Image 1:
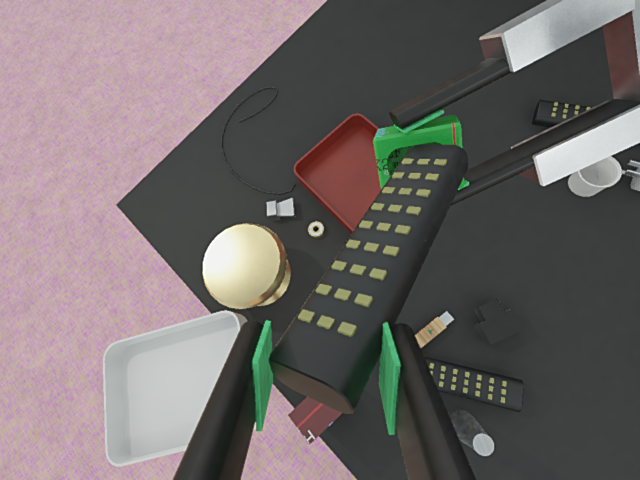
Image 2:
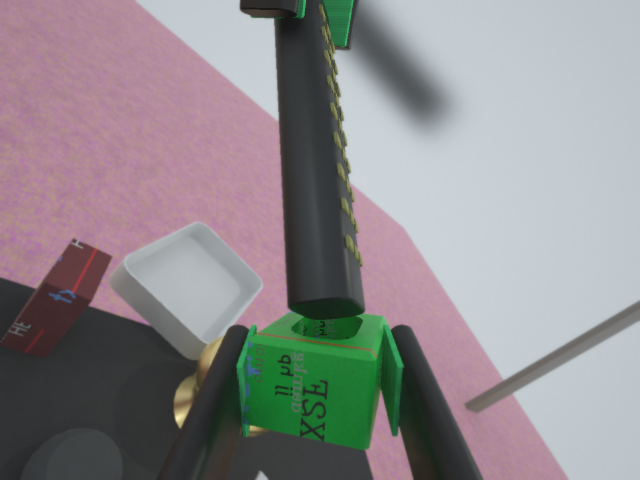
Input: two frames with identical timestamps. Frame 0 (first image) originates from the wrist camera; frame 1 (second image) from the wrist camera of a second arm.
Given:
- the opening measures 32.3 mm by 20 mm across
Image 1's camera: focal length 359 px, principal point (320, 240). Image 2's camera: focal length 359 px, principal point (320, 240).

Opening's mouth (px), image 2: (329, 323)
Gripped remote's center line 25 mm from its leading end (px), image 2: (322, 233)
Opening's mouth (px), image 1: (417, 163)
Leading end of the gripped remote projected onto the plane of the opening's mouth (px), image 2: (327, 332)

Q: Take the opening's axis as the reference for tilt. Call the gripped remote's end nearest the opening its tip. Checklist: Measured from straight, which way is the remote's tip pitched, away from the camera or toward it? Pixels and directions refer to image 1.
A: The tip is pitched 14.7° toward the camera.

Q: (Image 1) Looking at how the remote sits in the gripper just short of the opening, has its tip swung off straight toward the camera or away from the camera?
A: Its tip has swung 14.7° toward the camera.
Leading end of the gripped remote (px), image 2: (329, 311)
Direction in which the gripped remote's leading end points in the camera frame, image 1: [0.49, -0.66, 0.56]
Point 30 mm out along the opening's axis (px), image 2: (335, 231)

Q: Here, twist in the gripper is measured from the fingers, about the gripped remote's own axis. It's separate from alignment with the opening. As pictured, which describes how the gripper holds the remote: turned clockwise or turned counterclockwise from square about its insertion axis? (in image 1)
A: It's held turned counterclockwise from square.
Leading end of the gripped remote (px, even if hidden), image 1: (436, 160)
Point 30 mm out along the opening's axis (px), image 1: (417, 181)

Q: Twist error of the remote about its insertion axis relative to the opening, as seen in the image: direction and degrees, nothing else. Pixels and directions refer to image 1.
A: clockwise 1.9°
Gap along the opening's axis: 6.5 mm
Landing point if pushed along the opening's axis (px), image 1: (435, 157)
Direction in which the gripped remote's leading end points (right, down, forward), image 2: [0.08, 0.93, -0.37]

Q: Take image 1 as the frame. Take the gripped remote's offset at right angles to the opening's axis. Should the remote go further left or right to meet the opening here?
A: left

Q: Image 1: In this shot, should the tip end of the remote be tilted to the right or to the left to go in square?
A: It should be tilted to the left.

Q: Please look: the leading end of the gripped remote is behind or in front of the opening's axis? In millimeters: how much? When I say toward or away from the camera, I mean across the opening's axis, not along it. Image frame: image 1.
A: 1.8 mm in front

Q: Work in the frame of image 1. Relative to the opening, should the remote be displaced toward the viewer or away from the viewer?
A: Away from the viewer
